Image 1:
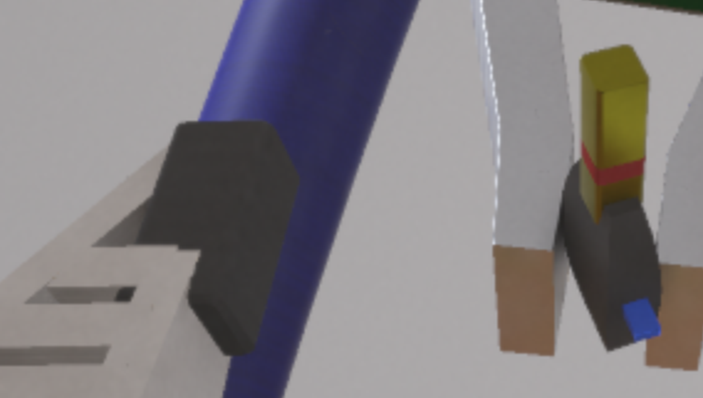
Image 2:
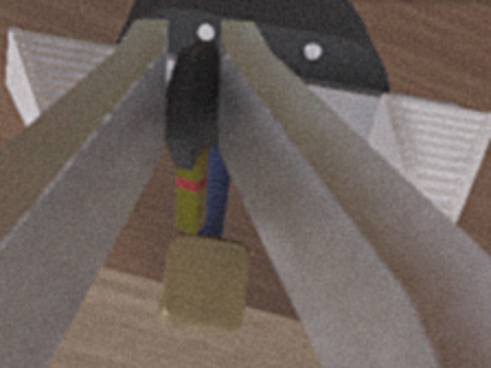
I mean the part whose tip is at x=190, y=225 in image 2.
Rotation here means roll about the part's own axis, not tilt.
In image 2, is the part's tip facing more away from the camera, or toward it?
away
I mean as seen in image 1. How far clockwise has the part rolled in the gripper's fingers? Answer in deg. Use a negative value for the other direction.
-27.7
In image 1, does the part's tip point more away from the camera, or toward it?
toward
